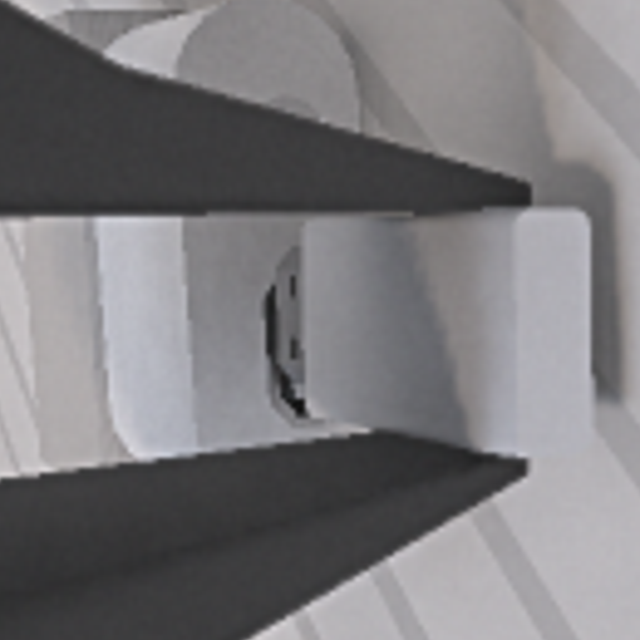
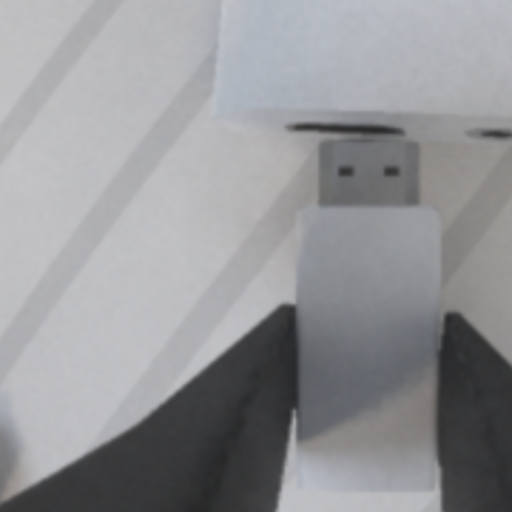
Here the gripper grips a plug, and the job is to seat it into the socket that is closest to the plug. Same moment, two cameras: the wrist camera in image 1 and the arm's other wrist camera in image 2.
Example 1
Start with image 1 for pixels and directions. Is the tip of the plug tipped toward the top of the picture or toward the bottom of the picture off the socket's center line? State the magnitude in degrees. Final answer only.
3° down
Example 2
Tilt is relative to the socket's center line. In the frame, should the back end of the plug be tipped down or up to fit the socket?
down
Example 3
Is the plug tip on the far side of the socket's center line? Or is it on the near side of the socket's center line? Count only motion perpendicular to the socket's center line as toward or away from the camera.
near side
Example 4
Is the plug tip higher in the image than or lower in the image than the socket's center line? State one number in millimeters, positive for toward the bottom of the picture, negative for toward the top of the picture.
-3.2
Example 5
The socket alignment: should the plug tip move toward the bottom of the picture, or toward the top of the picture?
down
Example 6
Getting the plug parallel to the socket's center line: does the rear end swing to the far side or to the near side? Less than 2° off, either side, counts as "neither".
neither
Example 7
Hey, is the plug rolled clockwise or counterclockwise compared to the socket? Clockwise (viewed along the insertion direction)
clockwise
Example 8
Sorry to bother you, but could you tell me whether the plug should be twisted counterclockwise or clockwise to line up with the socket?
Counterclockwise
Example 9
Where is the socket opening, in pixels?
[300, 347]
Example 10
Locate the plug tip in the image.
[296, 314]
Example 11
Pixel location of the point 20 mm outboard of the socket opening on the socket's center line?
[383, 366]
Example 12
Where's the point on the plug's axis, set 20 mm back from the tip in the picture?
[386, 321]
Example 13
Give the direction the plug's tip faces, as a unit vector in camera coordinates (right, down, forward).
[-0.55, -0.01, 0.83]
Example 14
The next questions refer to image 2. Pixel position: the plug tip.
[369, 142]
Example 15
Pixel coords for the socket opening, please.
[344, 128]
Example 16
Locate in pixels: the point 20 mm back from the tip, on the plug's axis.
[368, 287]
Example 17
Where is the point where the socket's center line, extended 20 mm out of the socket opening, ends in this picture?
[336, 271]
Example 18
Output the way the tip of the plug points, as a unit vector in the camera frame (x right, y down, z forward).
[0.01, -1.00, 0.09]
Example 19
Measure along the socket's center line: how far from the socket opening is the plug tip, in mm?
2.1 mm
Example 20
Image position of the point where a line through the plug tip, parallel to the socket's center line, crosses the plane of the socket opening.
[370, 127]
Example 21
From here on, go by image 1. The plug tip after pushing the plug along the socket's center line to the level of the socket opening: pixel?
[288, 313]
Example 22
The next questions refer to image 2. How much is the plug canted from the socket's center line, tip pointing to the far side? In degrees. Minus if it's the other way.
-2
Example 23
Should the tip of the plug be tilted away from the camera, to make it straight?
Yes
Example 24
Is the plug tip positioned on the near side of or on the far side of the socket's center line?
near side
